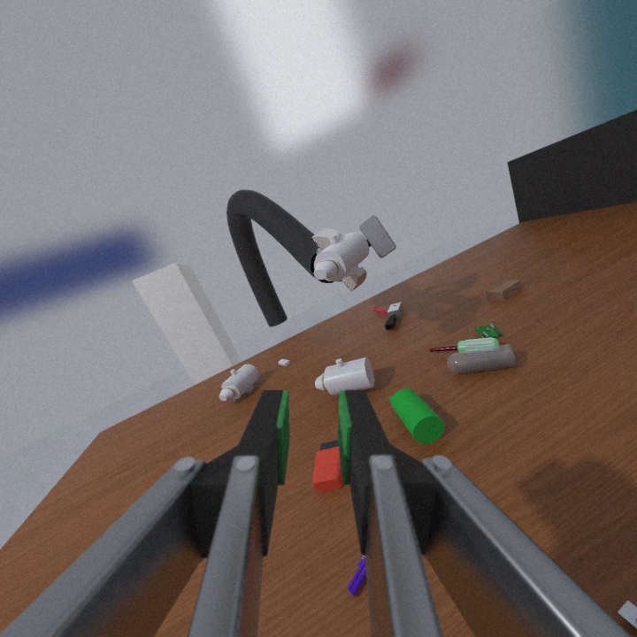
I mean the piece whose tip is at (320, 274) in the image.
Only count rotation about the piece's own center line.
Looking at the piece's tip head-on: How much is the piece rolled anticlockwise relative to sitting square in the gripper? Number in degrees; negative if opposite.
-19
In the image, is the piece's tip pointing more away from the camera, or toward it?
toward
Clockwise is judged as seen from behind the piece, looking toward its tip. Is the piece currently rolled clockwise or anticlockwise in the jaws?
anticlockwise
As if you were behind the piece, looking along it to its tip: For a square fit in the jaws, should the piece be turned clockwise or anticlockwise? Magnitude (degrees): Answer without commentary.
clockwise, 19 deg
